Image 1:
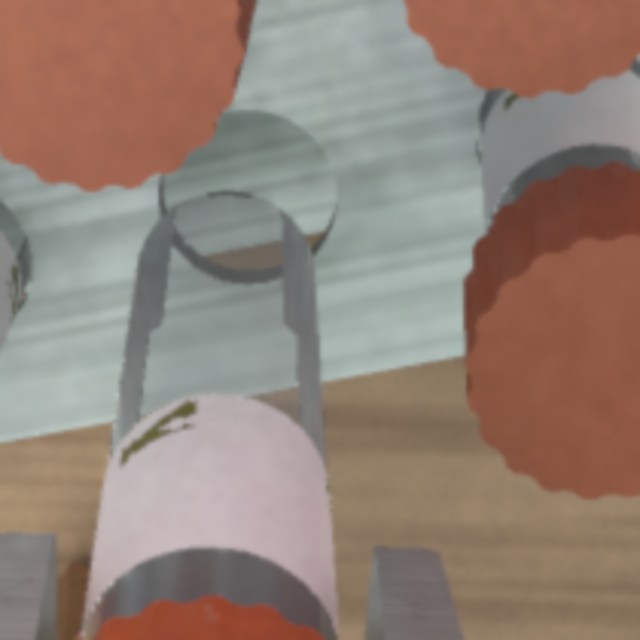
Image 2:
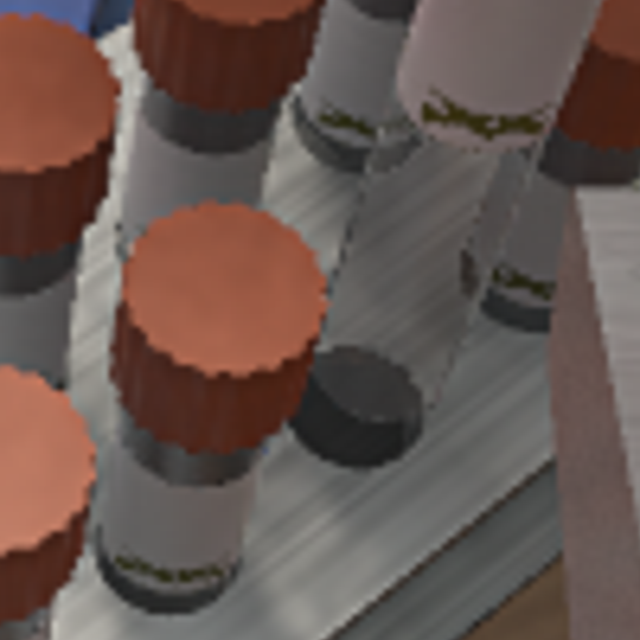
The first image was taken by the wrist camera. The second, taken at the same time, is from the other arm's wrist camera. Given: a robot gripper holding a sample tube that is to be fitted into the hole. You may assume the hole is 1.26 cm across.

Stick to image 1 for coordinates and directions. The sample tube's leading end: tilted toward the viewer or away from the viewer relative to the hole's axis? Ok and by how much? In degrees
3° away
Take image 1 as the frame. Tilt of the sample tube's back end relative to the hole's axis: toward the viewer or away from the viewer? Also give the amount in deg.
3° toward
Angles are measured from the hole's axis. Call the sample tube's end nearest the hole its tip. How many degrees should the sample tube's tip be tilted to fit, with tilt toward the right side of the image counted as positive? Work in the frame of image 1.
3°
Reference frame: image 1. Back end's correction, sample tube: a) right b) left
b
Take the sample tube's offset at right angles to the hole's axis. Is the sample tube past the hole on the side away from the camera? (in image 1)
Yes
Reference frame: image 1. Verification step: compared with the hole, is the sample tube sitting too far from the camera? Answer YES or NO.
YES
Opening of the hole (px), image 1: (247, 199)
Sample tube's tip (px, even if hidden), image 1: (225, 274)
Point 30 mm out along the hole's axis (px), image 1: (211, 372)
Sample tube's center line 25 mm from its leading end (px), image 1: (219, 421)
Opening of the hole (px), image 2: (354, 407)
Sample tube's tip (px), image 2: (376, 368)
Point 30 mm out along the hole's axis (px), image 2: (417, 209)
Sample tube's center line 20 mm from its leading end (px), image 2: (429, 222)
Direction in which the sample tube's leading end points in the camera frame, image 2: [-0.11, 0.55, 0.83]
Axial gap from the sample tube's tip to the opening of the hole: 9.6 mm
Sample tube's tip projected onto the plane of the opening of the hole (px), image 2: (358, 426)
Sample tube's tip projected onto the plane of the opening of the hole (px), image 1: (236, 224)
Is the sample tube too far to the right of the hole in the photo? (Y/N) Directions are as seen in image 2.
Y
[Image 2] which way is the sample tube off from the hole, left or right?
right
